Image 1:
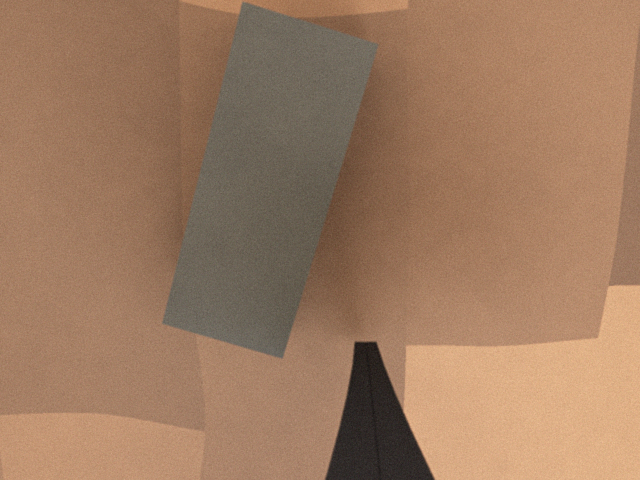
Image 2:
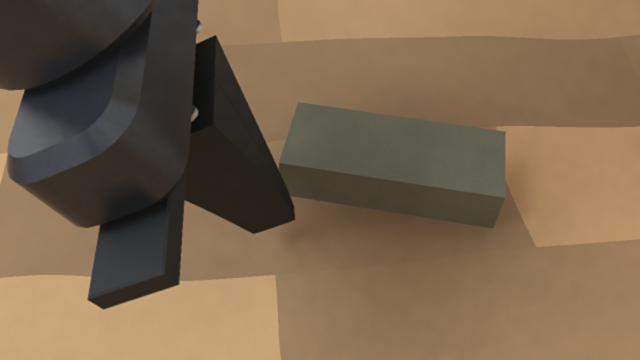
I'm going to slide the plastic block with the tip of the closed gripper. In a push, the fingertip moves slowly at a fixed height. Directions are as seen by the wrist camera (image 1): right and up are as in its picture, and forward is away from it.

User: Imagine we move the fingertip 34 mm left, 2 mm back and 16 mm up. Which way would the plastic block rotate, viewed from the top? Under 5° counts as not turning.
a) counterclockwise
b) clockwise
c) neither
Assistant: b
